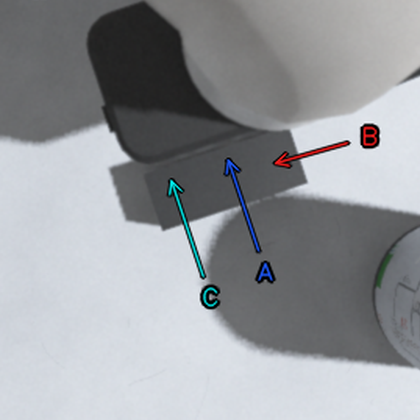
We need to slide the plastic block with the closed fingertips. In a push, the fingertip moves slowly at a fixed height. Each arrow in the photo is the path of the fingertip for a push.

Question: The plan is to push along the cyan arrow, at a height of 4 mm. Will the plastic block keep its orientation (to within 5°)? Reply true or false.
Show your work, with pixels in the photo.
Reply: The push goes from (203, 276) to (171, 181).
In the photo, it goes mostly up.
The center of mass is at (224, 178).
The push's line passes left of the center of mass.
Pushing up, left of the center of mass, turns it clockwise.
Answer: false
